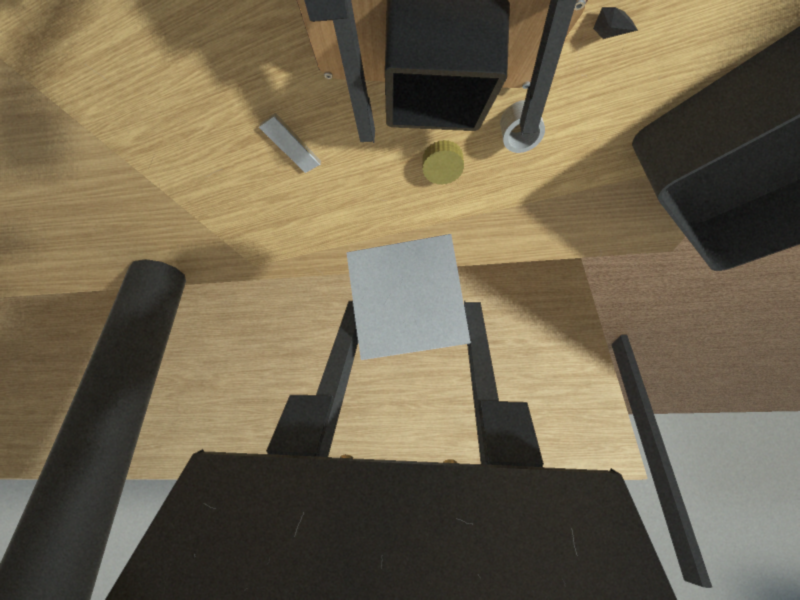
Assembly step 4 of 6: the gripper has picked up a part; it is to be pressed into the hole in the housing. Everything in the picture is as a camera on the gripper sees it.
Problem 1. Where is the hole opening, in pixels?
(438, 104)

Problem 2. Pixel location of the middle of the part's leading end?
(403, 256)

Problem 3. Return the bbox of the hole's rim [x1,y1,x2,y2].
[392, 72, 499, 128]

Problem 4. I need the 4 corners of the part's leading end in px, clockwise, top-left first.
(346, 252), (451, 233), (447, 259), (367, 273)

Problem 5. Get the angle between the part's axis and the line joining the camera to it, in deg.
75

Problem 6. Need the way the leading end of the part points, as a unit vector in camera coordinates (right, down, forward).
[-0.15, -0.98, 0.13]

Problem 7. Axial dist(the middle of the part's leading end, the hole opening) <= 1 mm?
No

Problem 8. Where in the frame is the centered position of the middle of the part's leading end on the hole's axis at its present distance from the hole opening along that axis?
(434, 258)

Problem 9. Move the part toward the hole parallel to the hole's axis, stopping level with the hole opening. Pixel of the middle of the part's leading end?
(407, 98)

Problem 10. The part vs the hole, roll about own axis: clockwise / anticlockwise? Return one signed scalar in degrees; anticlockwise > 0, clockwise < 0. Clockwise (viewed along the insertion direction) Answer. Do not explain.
7

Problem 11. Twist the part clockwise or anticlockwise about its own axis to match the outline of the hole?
Clockwise

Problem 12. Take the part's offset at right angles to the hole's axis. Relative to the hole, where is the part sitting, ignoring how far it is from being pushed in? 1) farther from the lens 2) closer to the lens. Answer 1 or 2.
2

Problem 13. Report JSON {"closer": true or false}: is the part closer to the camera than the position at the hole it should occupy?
{"closer": true}

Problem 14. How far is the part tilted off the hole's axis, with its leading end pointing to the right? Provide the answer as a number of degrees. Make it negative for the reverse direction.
-11

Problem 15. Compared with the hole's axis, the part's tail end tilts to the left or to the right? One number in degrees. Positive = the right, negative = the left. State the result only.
11

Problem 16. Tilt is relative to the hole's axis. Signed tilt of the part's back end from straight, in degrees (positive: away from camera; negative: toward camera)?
-9°

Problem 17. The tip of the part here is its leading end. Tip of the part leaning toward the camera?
No
